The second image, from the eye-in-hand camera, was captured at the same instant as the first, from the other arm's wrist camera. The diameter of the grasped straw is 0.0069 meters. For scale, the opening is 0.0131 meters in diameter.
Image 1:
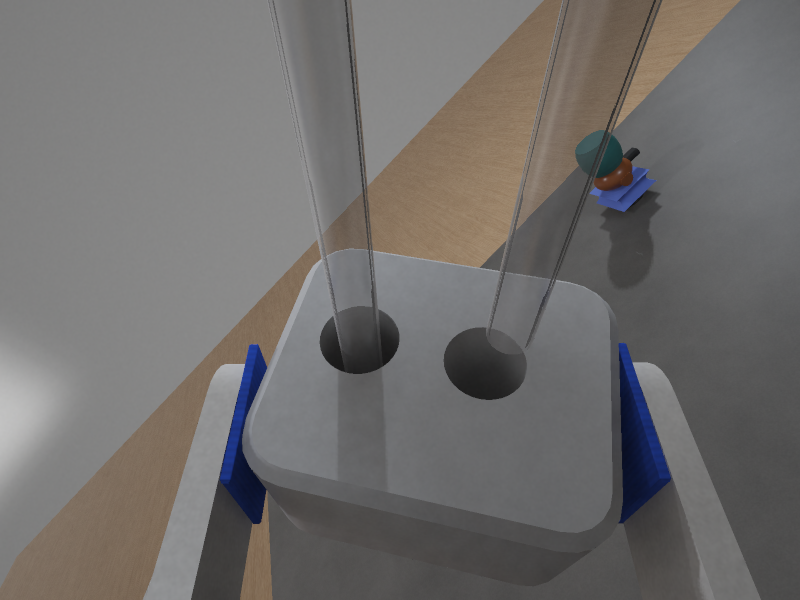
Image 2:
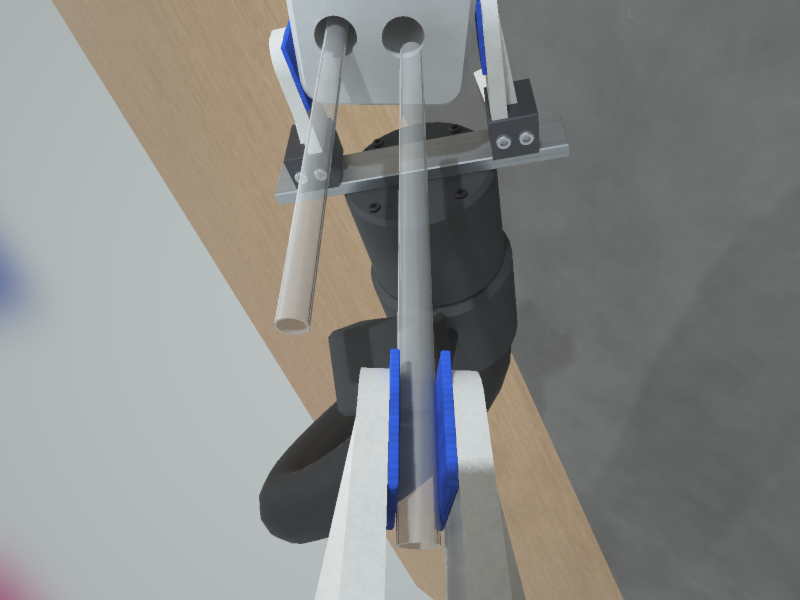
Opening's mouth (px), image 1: [485, 361]
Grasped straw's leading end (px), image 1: [509, 334]
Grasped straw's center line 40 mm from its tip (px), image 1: [589, 71]
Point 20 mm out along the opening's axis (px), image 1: [503, 283]
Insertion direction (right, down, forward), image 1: [0.02, 0.59, 0.80]
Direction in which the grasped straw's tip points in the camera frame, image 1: [0.01, 0.59, 0.81]
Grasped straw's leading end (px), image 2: [411, 53]
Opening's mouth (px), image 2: [403, 37]
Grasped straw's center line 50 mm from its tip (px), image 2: [413, 169]
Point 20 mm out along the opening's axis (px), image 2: [402, 76]
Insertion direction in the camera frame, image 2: [0.01, -0.83, 0.56]
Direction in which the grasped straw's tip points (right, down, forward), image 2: [0.00, -0.83, 0.56]
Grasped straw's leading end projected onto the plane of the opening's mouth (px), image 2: [411, 37]
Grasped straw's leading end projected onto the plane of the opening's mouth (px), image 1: [501, 363]

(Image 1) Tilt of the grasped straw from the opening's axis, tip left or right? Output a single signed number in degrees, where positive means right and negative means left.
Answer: 0
